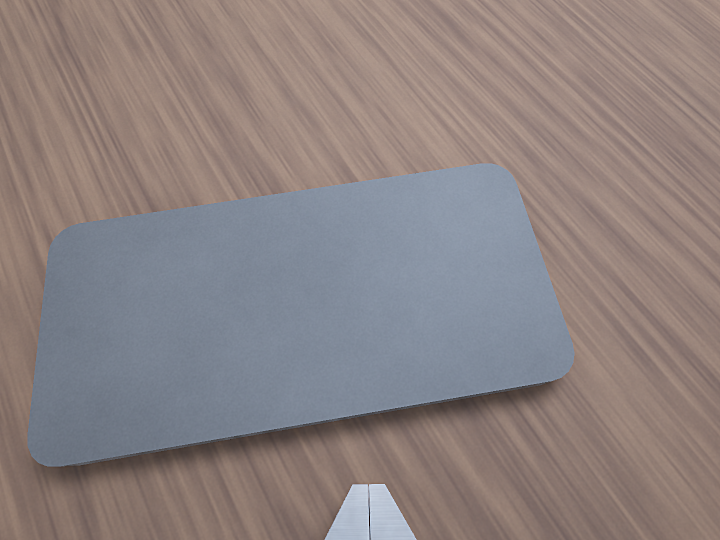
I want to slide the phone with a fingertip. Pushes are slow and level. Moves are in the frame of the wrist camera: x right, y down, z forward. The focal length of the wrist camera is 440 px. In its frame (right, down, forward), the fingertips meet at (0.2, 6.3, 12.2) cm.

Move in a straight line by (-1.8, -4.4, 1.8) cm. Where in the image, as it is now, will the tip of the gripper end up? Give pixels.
(310, 327)

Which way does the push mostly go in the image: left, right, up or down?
up

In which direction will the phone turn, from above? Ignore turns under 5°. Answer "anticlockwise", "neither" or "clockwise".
neither
